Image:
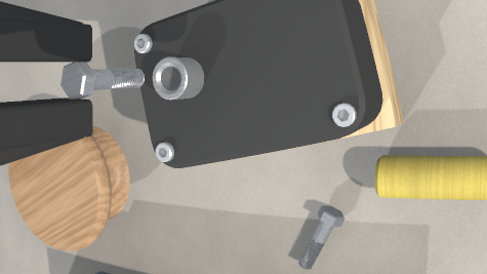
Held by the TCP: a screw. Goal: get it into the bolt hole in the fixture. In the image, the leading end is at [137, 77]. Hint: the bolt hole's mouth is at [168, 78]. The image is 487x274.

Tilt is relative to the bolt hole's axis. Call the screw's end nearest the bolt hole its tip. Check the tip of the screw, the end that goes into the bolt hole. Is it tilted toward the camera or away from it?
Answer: Toward the camera
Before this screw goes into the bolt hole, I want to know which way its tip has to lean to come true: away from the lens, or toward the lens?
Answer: Away from the lens
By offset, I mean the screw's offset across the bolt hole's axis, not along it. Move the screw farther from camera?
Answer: No
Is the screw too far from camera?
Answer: Yes
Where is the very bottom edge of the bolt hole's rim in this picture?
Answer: [169, 90]
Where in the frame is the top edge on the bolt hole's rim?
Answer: [168, 66]
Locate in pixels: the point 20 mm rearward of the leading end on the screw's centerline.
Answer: [80, 80]
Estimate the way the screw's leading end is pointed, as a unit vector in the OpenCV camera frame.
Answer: [0.50, 0.00, 0.87]
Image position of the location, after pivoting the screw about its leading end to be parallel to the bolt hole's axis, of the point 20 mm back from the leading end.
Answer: [83, 78]
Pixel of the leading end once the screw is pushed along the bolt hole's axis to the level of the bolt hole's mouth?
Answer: [155, 77]
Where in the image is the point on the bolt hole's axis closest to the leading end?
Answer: [151, 78]
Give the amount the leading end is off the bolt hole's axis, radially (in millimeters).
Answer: 4.4 mm
